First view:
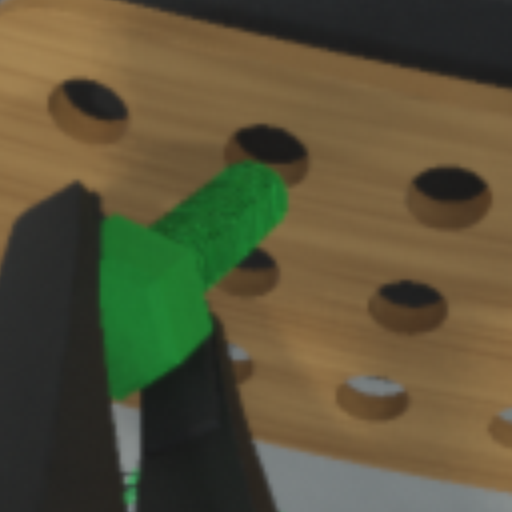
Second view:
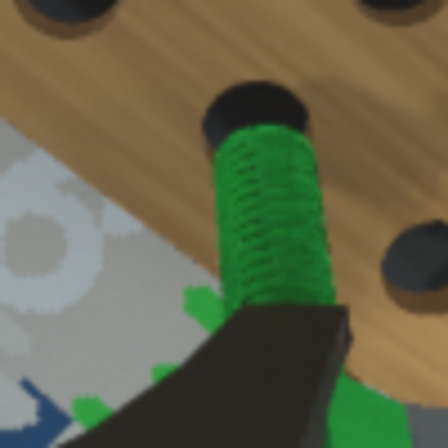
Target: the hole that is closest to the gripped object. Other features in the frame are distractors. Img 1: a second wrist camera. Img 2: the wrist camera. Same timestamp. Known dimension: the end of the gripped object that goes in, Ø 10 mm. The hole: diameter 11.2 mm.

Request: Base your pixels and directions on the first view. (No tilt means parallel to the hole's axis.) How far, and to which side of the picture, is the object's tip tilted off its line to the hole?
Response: 16° to the right
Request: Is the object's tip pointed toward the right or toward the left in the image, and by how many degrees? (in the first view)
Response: Toward the right, 16°
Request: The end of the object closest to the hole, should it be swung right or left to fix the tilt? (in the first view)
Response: It should be swung left.
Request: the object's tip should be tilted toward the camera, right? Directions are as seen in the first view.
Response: yes
